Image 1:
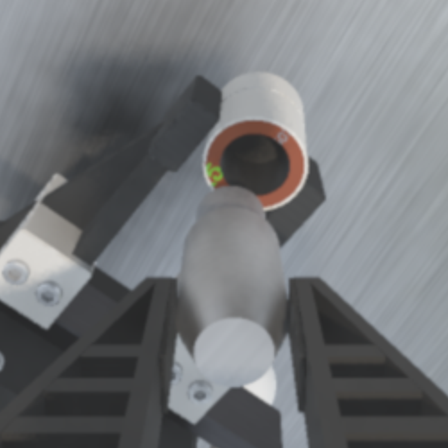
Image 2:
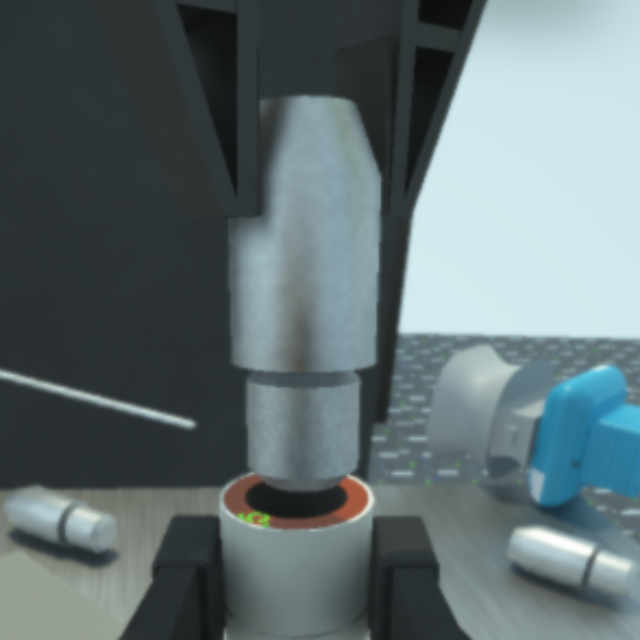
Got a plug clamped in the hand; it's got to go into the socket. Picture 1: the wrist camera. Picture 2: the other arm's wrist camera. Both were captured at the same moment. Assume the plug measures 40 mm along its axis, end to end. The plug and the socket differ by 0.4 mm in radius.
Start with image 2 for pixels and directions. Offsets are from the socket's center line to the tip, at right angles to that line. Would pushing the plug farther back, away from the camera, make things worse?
No
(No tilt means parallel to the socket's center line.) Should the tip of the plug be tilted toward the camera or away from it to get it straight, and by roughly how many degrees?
Away from the camera, 7°
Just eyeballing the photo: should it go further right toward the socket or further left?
It should go further left.
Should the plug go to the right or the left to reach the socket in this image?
The left
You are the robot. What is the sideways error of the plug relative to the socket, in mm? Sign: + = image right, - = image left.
+0.8 mm
